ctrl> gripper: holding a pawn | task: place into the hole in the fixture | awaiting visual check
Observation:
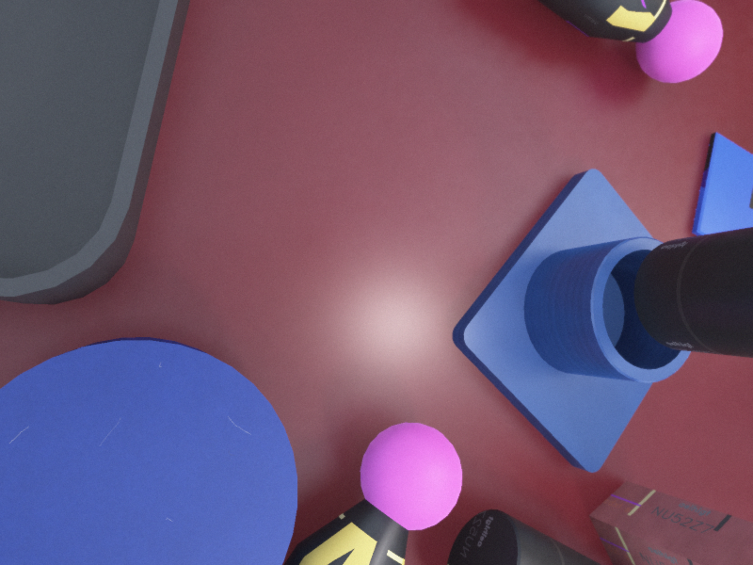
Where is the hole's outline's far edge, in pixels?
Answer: (691, 307)
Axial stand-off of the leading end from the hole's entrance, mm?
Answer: 6.0 mm
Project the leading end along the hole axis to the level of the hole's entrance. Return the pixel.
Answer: (659, 295)
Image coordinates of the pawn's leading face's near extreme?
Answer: (634, 296)
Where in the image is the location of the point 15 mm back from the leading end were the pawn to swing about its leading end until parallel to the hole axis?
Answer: (747, 291)
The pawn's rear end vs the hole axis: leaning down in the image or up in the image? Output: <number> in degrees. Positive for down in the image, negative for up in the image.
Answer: 1
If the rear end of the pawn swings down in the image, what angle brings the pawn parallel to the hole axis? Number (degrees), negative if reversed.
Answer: -1
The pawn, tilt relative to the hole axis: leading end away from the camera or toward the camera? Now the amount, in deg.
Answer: away, 11°
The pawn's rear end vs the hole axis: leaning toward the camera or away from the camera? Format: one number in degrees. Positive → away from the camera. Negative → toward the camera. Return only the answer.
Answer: -11
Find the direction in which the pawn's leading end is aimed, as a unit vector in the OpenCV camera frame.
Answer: [-0.20, 0.04, 0.98]
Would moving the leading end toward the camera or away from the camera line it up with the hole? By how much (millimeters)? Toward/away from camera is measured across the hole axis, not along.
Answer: toward, 3.5 mm
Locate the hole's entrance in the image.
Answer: (648, 309)
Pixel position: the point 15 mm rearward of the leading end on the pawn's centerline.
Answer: (736, 293)
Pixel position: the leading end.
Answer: (681, 294)
